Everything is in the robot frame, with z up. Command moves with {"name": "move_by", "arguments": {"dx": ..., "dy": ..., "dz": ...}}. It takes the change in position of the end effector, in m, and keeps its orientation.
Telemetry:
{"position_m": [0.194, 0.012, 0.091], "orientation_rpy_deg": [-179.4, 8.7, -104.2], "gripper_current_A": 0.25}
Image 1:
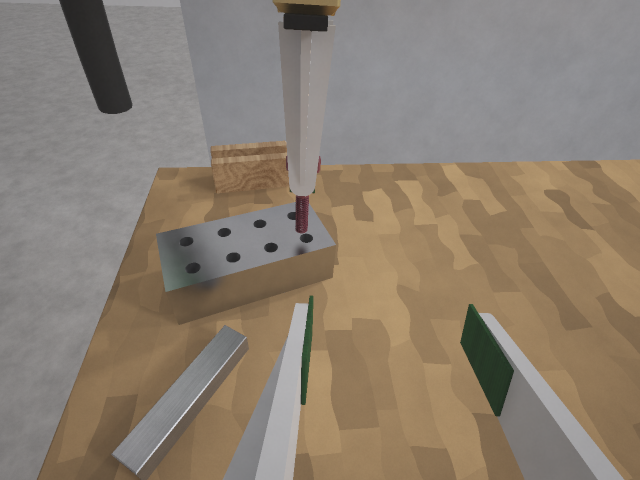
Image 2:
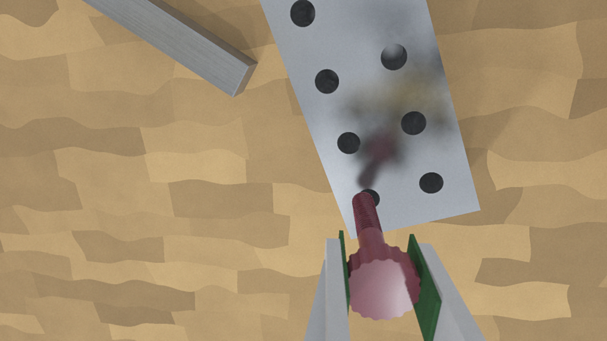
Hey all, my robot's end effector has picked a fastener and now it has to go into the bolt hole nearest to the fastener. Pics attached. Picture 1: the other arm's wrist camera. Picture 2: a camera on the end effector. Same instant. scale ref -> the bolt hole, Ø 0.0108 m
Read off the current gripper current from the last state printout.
0.25 A
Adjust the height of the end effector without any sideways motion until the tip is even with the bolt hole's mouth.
{"name": "move_by", "arguments": {"dx": 0.000, "dy": 0.000, "dz": -0.011}}
